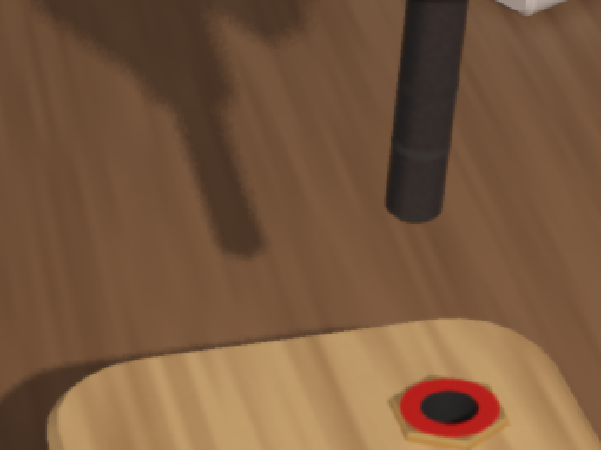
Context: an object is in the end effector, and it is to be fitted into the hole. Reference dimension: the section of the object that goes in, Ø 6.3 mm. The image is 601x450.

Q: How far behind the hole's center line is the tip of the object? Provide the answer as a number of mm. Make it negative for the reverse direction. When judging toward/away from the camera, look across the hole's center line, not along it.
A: 1
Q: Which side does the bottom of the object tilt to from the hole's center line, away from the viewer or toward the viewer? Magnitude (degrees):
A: Away, 3°
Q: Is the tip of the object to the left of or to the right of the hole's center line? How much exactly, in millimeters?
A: Left, 5 mm
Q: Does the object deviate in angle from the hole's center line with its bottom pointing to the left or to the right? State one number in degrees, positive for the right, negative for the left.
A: -4
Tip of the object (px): (412, 212)
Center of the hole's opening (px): (449, 407)
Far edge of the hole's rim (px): (450, 390)
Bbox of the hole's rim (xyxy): [420, 390, 479, 424]
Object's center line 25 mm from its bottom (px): (436, 12)
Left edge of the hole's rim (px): (420, 406)
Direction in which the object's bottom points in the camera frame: [-0.18, 0.76, 0.62]
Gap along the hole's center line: 26 mm
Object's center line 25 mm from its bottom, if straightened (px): (417, 5)
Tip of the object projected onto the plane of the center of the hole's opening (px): (407, 399)
